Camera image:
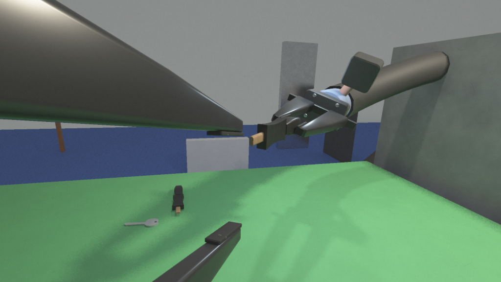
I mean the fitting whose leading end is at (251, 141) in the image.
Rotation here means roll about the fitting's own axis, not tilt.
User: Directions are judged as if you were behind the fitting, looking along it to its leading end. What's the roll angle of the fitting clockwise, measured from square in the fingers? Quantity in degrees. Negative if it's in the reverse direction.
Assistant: +19.4
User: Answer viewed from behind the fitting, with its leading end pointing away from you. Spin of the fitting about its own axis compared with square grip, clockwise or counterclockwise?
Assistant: Clockwise
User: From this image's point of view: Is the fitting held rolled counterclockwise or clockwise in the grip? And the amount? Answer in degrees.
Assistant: 19.4° counterclockwise
